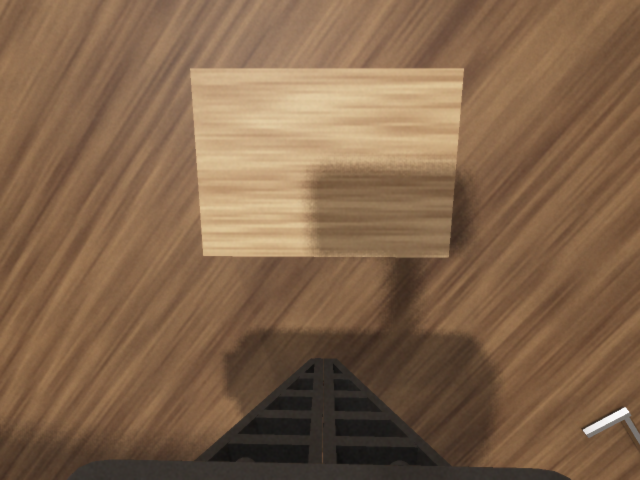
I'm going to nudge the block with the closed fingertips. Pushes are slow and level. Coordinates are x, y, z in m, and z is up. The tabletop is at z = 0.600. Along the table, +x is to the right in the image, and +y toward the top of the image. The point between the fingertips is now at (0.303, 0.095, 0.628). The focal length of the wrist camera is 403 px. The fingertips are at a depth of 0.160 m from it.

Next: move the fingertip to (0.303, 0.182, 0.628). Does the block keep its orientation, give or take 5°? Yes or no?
Yes

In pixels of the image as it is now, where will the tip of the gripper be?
(324, 140)

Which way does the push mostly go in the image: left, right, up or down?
up

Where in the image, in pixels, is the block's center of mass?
(325, 164)

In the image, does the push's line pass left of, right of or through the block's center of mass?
Through it

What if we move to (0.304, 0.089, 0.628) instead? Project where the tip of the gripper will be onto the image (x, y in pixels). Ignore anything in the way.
(325, 379)

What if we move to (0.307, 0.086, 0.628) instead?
(334, 386)

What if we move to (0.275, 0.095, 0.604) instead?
(262, 336)

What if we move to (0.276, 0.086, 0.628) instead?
(256, 384)

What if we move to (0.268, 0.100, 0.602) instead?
(247, 325)

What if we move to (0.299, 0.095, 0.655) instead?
(310, 409)

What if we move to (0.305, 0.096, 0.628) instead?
(329, 364)

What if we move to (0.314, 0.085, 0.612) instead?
(350, 368)
